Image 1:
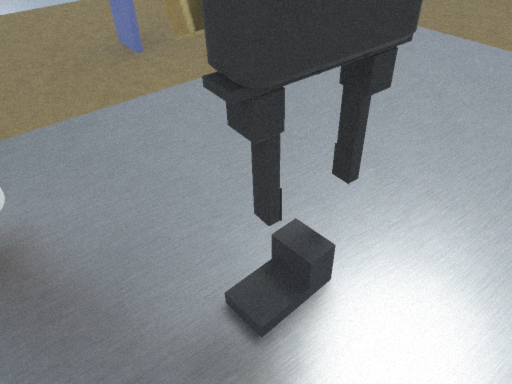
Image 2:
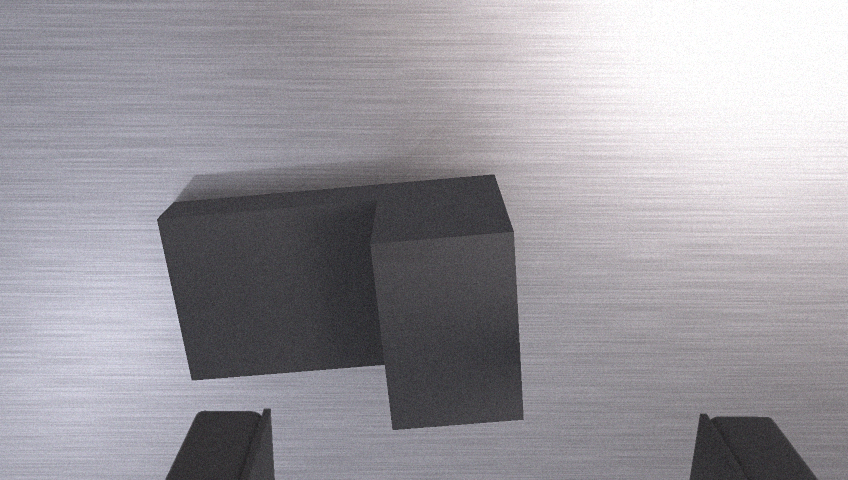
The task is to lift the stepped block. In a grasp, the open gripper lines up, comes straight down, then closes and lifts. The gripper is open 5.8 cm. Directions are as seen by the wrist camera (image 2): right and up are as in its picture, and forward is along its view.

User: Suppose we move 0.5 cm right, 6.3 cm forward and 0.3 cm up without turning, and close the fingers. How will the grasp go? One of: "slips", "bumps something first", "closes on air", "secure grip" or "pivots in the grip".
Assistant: secure grip
